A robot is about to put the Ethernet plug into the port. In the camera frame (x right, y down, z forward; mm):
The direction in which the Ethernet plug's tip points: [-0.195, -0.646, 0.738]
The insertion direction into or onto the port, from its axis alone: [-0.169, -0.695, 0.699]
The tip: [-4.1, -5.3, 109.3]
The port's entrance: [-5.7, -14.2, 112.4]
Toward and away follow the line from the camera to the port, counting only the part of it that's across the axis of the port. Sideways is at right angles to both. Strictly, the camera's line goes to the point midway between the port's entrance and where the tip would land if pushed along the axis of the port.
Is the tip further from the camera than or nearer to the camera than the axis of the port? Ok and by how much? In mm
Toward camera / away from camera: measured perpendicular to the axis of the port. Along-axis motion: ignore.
4.1 mm further
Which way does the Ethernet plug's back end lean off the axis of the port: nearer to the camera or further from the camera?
Nearer
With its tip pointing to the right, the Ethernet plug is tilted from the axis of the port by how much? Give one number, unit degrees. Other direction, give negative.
-2
